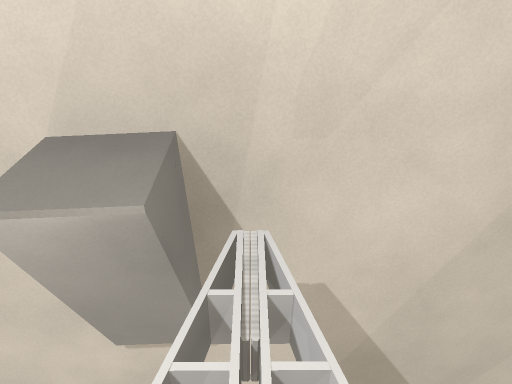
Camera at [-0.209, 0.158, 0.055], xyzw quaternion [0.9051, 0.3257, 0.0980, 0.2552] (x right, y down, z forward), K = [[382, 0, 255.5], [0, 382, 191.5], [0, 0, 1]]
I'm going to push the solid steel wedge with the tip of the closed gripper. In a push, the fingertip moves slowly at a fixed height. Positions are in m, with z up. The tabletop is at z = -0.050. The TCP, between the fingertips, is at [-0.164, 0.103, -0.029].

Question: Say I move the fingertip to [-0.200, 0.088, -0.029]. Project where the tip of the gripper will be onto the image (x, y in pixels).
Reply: [113, 216]

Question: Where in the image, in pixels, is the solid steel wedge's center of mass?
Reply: [122, 249]

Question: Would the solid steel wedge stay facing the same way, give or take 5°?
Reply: No.

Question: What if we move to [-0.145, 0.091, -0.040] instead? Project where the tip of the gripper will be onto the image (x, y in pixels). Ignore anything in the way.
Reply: [272, 275]

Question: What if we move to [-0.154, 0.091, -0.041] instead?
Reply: [250, 260]
